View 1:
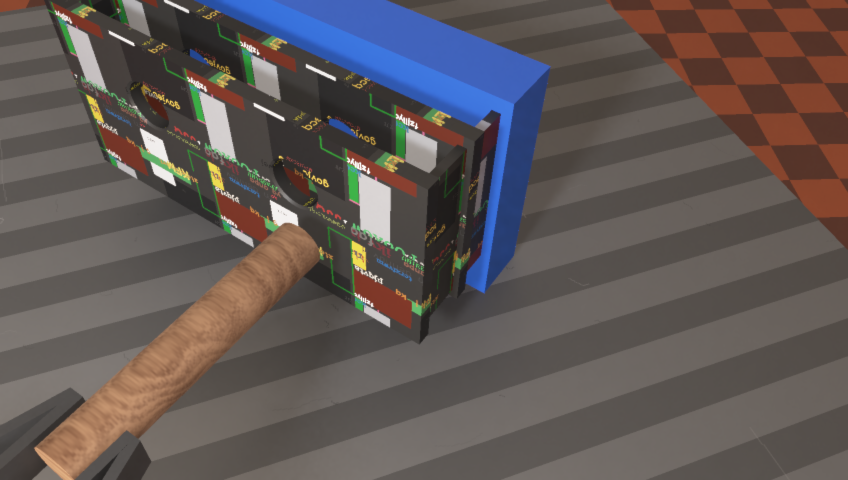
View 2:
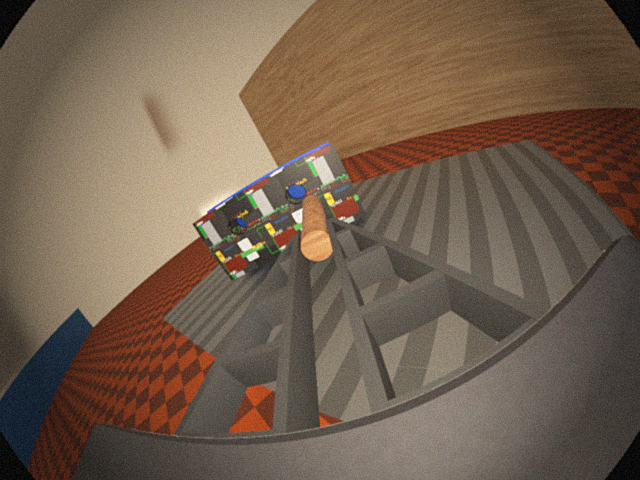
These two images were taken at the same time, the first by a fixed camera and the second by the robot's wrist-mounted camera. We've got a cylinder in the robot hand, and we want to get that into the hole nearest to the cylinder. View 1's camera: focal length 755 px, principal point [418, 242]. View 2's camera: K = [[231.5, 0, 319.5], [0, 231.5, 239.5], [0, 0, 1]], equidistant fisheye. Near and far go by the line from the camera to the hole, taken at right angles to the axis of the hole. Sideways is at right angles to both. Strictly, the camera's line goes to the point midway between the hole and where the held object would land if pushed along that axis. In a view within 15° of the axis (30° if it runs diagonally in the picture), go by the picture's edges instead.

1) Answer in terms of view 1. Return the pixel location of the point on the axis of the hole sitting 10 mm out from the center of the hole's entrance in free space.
[270, 204]

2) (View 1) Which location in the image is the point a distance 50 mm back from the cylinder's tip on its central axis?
[172, 363]

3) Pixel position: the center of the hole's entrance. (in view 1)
[293, 184]

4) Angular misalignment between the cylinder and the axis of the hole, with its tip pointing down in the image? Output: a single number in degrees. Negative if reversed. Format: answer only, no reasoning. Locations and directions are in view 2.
1

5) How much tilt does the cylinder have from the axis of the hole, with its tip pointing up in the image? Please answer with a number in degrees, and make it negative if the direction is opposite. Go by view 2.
-1

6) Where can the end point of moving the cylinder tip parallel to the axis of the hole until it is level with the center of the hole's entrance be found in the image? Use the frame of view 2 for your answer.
[311, 201]

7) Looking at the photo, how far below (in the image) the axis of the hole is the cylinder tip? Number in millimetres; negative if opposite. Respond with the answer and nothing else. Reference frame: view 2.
6

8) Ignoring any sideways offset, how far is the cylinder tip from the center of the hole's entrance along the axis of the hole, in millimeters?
9 mm

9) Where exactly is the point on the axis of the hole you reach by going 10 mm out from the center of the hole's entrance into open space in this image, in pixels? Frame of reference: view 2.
[295, 197]

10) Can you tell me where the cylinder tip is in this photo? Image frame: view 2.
[311, 204]

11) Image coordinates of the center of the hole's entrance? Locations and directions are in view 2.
[296, 194]

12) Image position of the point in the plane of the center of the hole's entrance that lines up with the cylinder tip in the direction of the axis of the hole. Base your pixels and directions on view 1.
[319, 224]

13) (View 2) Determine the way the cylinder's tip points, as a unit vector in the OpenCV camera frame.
[-0.06, -0.37, 0.93]

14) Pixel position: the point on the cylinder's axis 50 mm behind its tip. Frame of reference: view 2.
[314, 223]

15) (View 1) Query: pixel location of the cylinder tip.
[299, 243]
